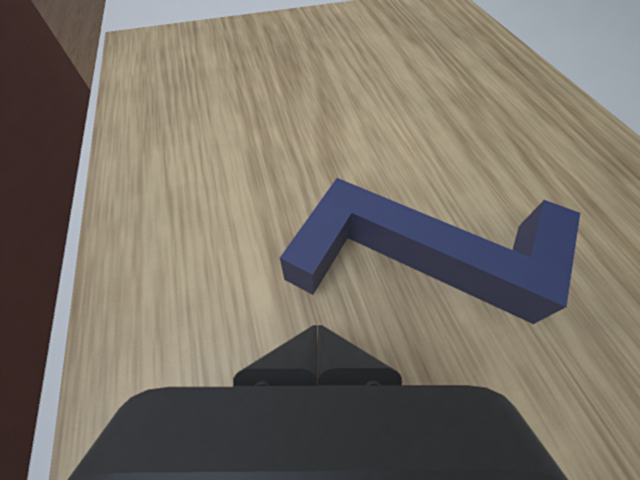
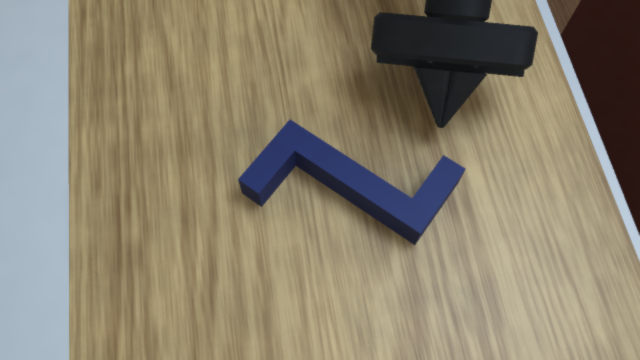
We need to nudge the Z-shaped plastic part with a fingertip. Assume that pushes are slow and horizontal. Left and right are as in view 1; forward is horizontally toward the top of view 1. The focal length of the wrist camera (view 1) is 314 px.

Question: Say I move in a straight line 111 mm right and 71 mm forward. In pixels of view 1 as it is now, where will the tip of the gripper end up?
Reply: (502, 215)

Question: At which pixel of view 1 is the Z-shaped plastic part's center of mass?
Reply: (429, 246)

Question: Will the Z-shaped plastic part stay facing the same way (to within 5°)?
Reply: No.
